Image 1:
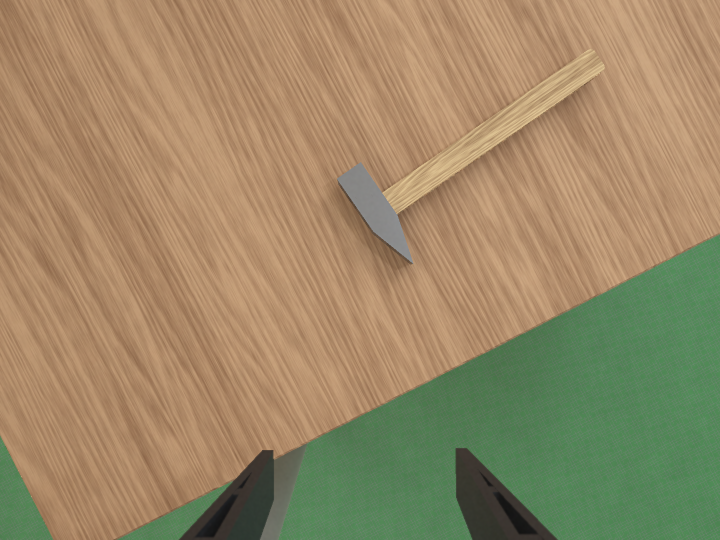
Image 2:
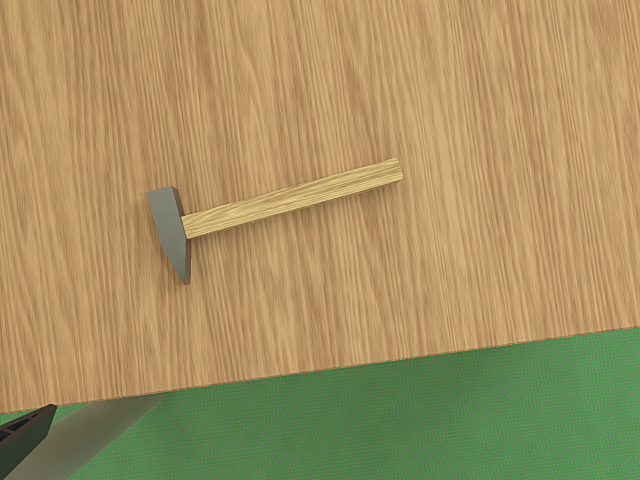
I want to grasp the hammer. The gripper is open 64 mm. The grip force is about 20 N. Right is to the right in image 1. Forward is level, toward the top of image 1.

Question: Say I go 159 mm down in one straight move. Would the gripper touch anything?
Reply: No.
